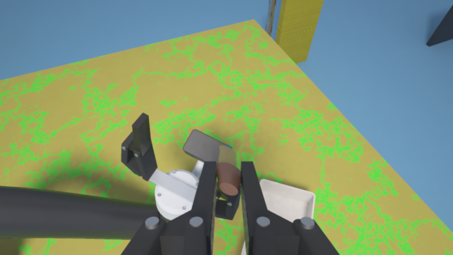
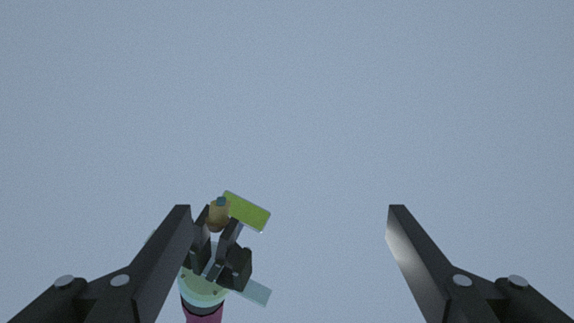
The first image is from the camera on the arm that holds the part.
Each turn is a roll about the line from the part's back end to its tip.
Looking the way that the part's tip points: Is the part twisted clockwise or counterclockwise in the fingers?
clockwise
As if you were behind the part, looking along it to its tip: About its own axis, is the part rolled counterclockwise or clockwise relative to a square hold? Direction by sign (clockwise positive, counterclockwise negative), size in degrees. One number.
31
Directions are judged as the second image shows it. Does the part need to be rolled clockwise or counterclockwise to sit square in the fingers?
clockwise
